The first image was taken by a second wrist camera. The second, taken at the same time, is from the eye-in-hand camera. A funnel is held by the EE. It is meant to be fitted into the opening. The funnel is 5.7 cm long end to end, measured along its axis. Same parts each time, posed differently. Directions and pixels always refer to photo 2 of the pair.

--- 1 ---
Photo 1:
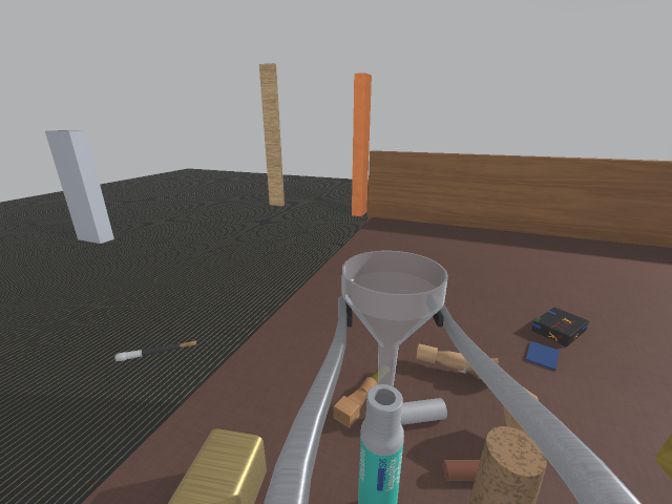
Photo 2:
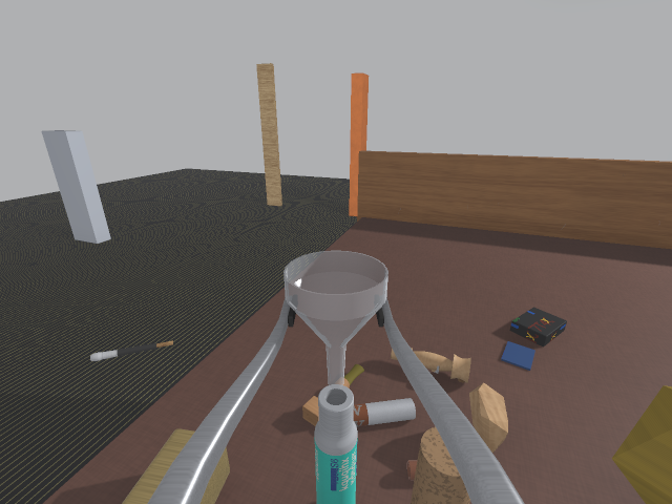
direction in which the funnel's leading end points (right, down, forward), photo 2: [0.00, 0.93, 0.37]

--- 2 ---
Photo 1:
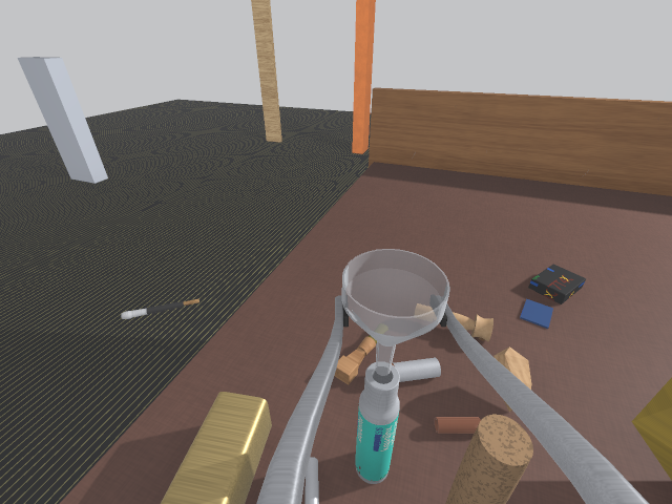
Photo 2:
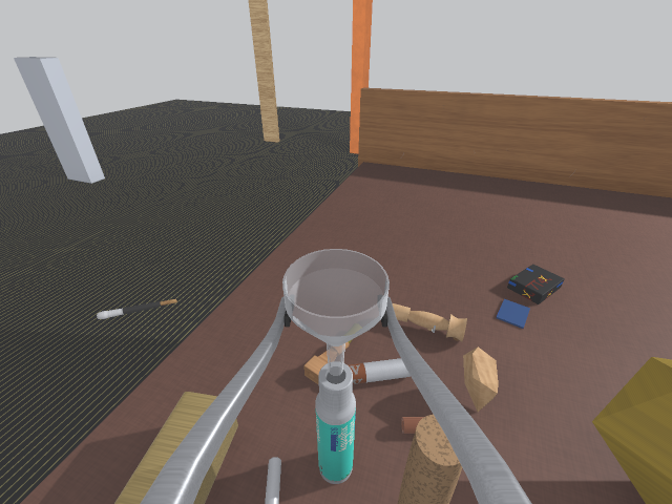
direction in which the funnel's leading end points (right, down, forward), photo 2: [0.00, 0.81, 0.58]
